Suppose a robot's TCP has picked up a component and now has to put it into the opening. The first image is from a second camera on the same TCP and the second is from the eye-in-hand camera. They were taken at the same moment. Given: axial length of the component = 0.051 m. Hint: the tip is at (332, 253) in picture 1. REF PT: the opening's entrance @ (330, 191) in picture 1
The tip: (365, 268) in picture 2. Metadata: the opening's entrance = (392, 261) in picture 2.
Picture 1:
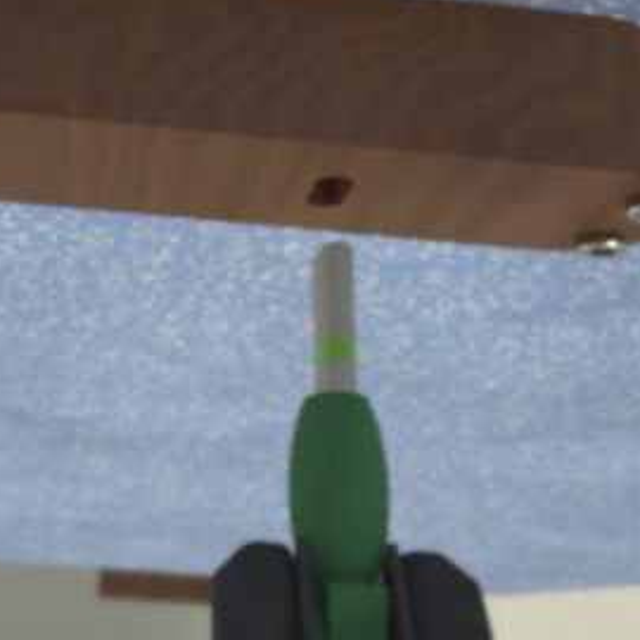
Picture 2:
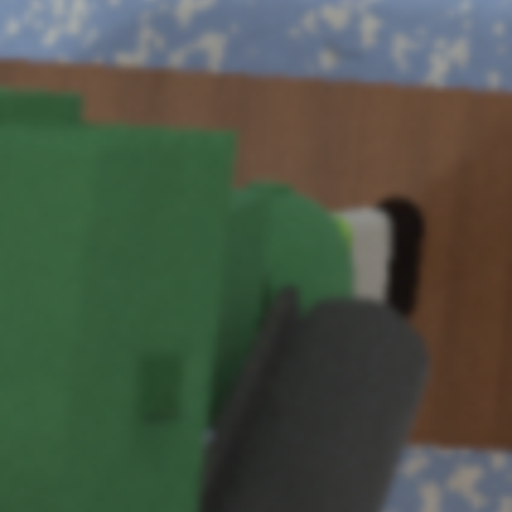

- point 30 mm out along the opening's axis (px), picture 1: (340, 607)
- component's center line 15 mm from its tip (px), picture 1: (337, 452)
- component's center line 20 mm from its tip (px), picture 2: (241, 300)
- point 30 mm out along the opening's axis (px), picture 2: (204, 310)
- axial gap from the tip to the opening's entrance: 5.3 mm
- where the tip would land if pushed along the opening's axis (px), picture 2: (391, 261)
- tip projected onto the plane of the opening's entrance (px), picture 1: (330, 192)
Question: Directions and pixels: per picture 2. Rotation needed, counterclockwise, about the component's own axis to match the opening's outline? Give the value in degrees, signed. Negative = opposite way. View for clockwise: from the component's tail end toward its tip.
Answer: 0
